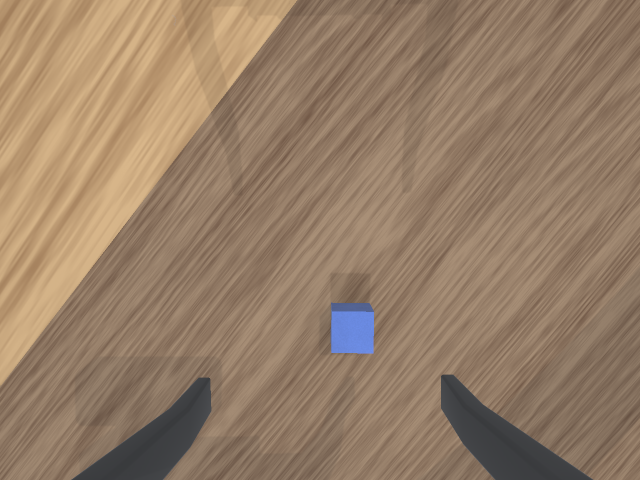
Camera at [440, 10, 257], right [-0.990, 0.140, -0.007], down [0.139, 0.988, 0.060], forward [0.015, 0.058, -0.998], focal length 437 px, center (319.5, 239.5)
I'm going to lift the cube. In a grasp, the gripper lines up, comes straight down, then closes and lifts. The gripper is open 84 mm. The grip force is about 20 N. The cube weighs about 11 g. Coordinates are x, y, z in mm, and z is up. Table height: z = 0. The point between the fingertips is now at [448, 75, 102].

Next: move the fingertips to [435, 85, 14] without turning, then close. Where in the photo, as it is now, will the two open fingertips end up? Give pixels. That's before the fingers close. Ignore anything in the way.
[277, 346] and [425, 344]

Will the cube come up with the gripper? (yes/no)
yes

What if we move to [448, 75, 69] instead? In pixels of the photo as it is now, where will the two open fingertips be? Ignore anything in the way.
[229, 365] and [421, 362]

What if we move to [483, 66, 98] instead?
[118, 381] and [342, 378]

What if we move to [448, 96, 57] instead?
[242, 400] and [421, 397]

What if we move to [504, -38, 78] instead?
[48, 120] and [254, 116]
